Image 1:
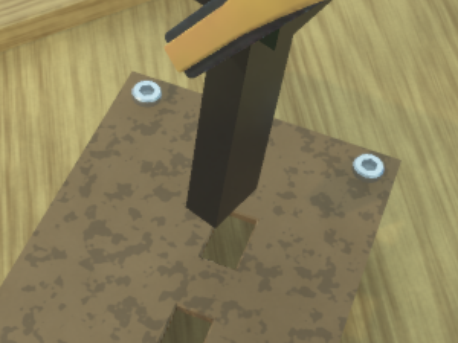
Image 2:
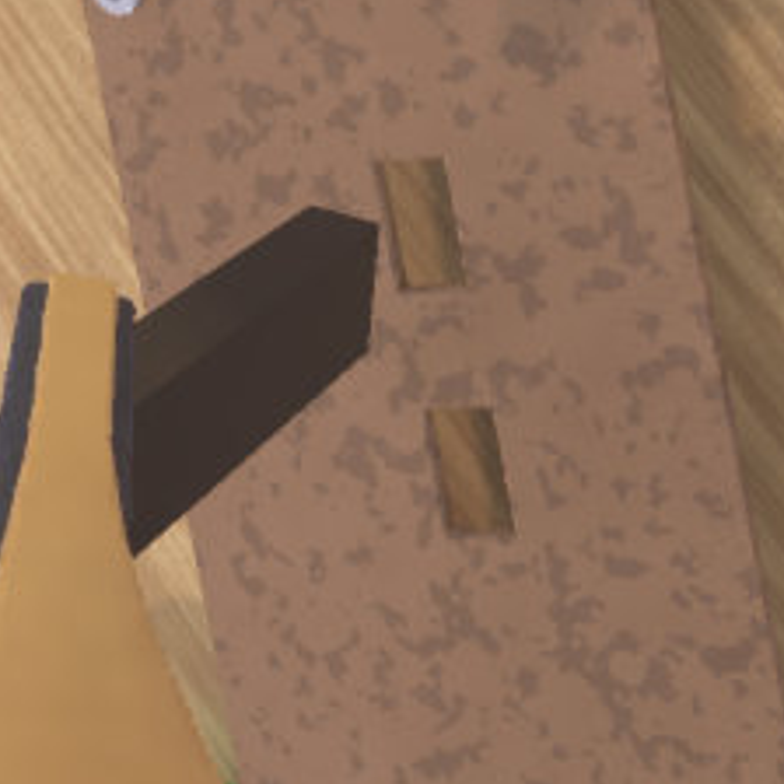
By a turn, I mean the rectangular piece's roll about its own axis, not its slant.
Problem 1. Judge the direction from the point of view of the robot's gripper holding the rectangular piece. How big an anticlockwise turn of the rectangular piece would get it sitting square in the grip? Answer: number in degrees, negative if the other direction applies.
-9
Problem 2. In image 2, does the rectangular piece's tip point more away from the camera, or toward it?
away
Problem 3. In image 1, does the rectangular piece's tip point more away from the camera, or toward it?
away
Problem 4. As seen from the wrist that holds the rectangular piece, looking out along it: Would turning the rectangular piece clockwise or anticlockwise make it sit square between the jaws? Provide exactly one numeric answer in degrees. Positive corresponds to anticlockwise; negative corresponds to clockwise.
-9
